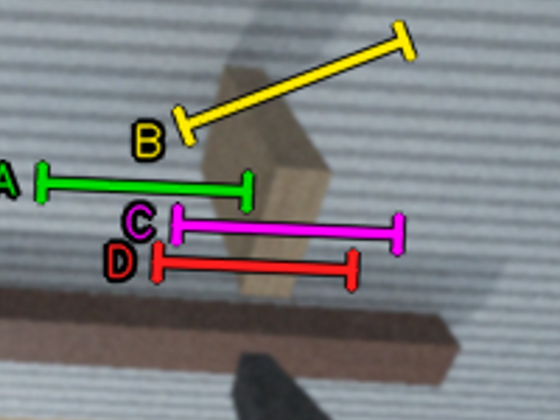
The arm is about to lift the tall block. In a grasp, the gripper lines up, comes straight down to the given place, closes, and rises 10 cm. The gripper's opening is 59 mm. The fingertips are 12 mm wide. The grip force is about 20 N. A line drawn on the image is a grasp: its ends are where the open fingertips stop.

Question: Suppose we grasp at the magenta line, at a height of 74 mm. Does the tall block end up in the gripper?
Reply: Yes
